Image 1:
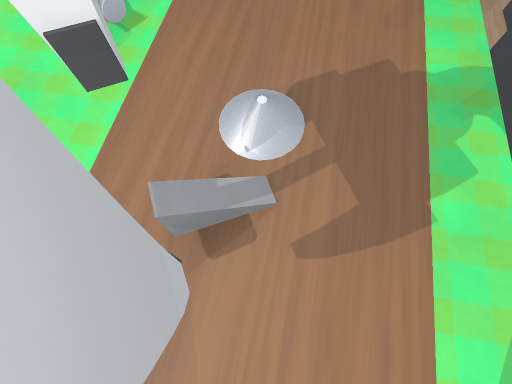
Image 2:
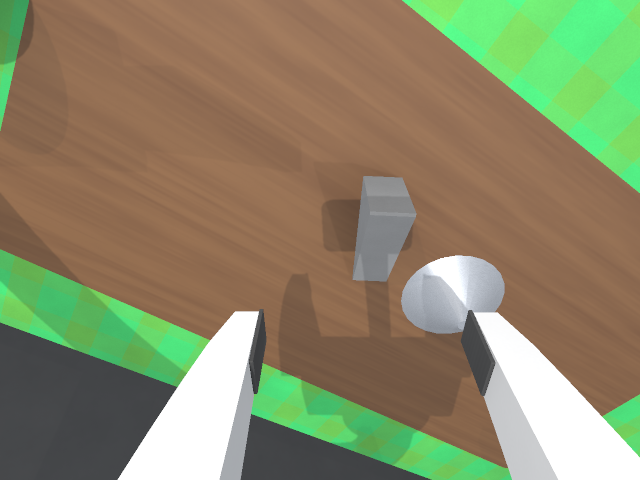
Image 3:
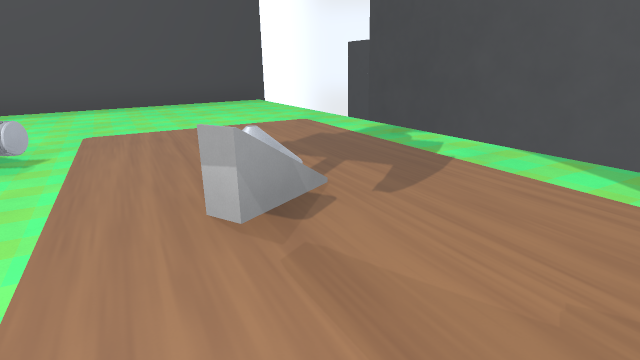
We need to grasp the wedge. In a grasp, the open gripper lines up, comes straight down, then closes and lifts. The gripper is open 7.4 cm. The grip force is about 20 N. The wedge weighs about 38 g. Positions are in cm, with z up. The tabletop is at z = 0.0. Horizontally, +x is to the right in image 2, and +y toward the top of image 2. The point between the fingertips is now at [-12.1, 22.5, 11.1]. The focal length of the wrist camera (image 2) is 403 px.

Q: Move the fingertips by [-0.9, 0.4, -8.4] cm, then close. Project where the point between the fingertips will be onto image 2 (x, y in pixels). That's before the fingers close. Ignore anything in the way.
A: [335, 209]

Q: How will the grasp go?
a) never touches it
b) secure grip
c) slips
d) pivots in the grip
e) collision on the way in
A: e

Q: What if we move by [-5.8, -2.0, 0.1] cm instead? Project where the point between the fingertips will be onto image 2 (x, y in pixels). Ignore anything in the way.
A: [216, 363]

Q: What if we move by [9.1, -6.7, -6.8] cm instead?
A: [500, 328]

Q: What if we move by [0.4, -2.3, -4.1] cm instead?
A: [362, 299]

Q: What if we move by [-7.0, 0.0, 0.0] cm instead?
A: [177, 323]
